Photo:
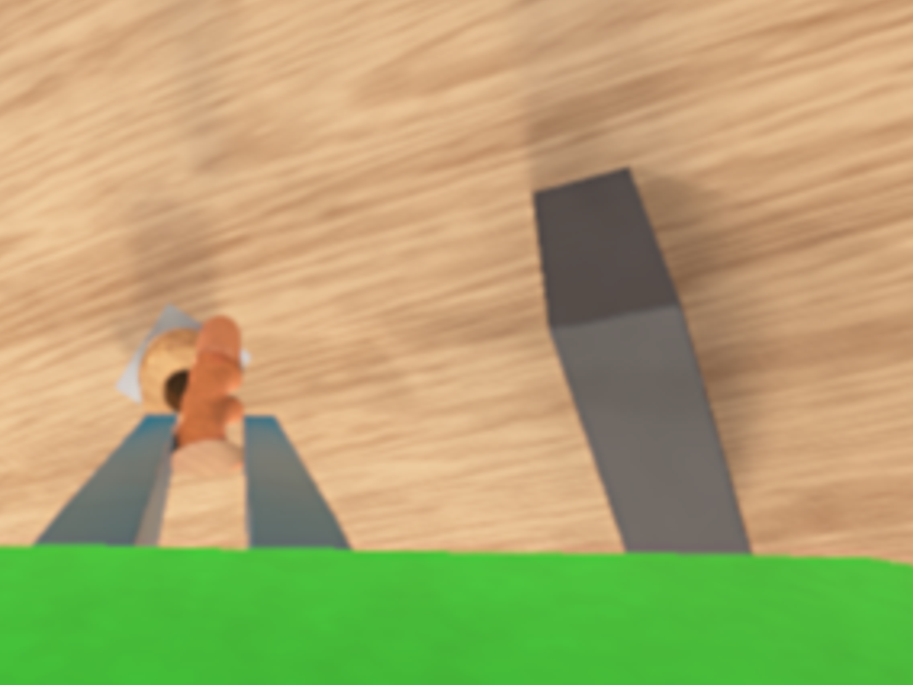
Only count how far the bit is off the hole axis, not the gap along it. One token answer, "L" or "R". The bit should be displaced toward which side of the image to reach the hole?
L

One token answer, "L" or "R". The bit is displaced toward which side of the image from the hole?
R

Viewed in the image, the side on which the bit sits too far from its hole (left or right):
Right

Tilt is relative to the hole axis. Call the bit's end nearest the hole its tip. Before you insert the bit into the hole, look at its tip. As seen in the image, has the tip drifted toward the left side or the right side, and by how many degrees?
The right side, 4 degrees

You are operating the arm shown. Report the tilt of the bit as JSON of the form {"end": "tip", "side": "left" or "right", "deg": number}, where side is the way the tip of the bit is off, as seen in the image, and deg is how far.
{"end": "tip", "side": "right", "deg": 4}

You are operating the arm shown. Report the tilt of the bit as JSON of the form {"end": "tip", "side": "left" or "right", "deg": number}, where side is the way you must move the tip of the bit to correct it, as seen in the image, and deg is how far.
{"end": "tip", "side": "left", "deg": 4}

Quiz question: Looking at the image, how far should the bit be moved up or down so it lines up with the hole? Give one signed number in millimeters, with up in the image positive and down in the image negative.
-17 mm

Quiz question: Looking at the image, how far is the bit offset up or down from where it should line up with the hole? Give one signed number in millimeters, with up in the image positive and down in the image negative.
+17 mm

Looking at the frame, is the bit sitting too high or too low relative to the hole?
Too high

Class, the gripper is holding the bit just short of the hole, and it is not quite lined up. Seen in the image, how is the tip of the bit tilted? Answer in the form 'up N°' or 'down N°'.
up 3°
